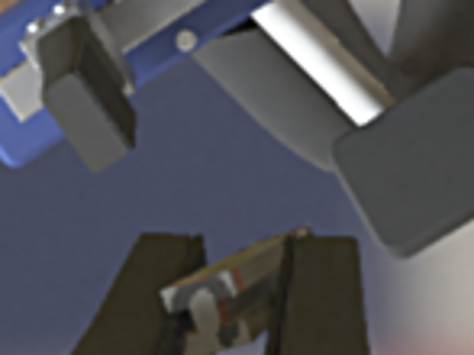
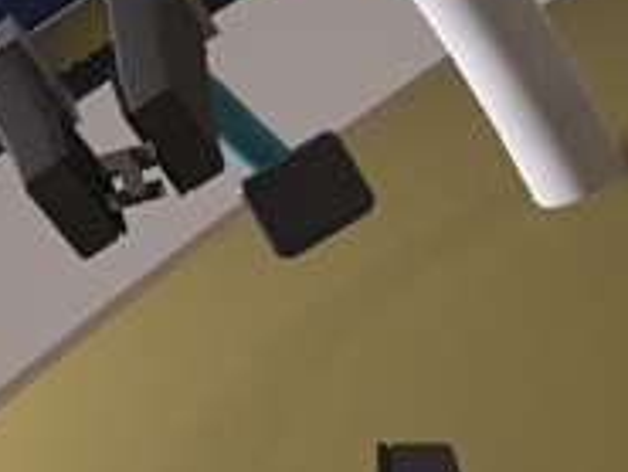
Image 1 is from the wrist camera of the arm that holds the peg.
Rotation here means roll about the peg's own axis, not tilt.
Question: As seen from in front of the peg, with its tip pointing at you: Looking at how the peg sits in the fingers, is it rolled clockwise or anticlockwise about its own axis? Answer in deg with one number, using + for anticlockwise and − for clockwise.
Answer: -18
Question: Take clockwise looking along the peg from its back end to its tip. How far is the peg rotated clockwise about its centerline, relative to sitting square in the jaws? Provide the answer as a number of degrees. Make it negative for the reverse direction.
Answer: -18
